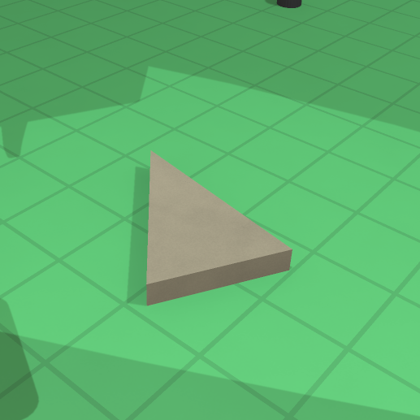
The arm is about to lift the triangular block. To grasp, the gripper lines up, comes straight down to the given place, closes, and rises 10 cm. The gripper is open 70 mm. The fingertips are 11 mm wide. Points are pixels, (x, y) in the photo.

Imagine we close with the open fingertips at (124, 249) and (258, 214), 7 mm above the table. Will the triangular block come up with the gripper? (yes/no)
yes
